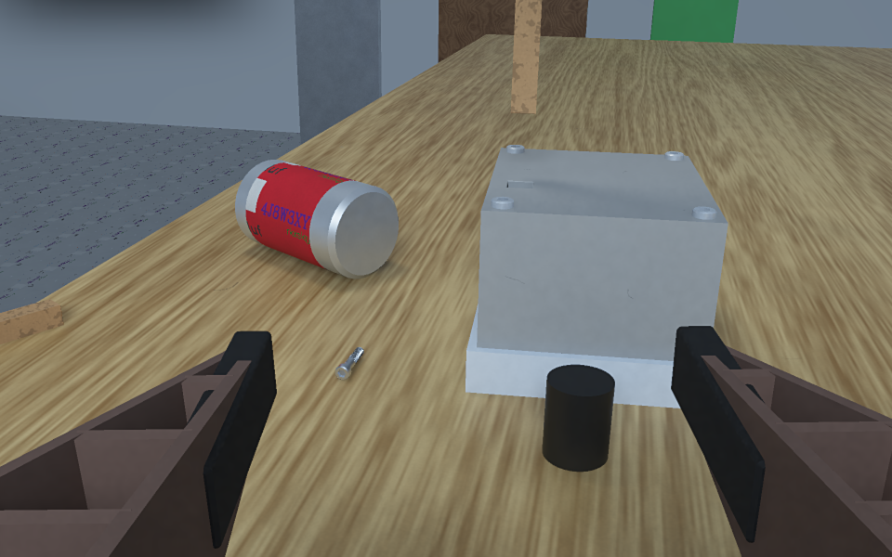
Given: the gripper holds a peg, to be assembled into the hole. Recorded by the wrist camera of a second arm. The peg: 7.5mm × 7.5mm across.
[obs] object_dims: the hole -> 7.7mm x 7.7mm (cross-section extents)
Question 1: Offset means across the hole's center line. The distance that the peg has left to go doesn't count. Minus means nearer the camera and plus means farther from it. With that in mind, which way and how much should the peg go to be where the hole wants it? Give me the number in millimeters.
-5.8 mm
